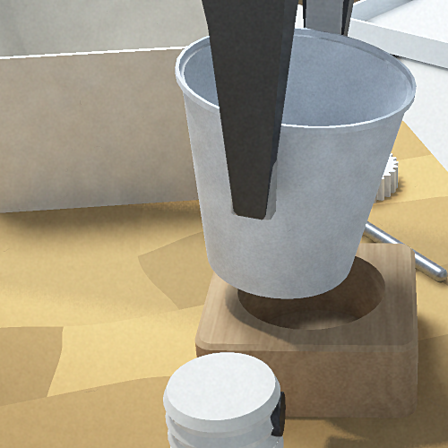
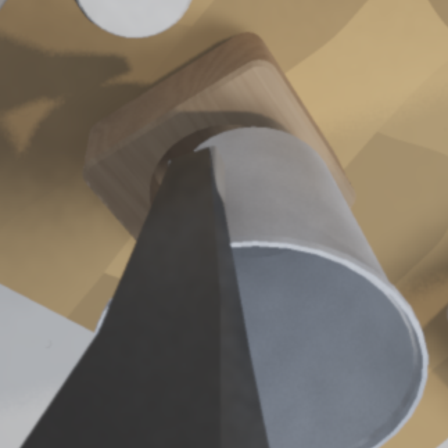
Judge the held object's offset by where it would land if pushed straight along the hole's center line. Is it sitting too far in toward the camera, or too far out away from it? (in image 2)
Too far in toward the camera

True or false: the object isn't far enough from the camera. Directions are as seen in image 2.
True

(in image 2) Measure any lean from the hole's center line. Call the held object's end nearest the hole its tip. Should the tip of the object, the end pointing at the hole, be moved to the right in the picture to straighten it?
No

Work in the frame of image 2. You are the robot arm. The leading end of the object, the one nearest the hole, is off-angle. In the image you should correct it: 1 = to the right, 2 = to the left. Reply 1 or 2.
2

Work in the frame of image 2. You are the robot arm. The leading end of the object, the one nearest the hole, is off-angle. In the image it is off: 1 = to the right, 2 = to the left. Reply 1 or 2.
1

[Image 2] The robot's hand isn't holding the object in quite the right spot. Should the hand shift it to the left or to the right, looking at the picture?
It should shift it to the left.

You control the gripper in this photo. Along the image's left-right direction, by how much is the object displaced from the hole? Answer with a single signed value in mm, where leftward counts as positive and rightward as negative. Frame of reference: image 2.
-8.6 mm

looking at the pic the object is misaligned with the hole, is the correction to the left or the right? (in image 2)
to the left
